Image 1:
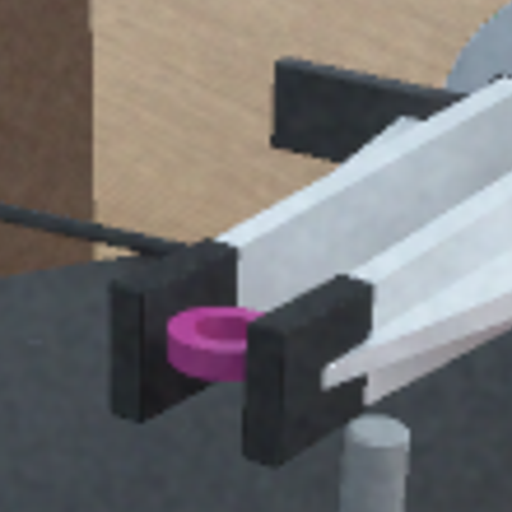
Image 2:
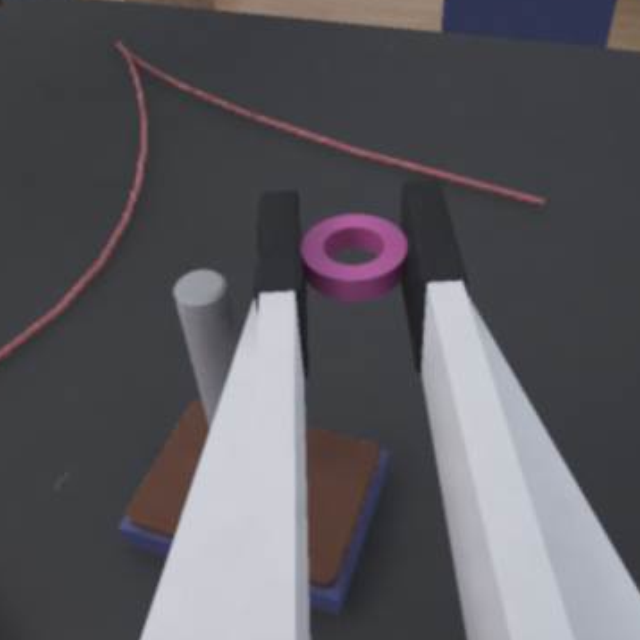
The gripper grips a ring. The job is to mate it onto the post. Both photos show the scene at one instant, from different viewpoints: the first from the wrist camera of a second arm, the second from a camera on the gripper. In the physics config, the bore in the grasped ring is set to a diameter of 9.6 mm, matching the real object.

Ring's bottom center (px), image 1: [226, 359]
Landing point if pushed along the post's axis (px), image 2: [354, 279]
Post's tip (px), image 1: [378, 427]
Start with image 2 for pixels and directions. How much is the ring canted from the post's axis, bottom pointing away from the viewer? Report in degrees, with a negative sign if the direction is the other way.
0
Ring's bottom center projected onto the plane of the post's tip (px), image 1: [225, 376]
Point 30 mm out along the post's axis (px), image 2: [161, 118]
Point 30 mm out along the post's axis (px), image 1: [398, 200]
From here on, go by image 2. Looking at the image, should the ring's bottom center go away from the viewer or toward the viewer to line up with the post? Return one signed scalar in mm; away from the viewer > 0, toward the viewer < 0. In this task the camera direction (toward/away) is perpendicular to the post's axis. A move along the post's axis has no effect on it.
+4
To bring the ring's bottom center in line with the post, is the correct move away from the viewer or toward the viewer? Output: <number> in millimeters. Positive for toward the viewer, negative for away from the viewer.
-4
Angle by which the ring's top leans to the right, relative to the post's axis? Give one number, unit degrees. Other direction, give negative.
0
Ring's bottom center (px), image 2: [354, 267]
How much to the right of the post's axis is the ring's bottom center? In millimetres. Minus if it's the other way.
+25
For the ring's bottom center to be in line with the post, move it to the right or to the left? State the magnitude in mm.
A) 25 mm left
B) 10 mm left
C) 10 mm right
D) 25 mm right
A
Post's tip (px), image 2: [199, 284]
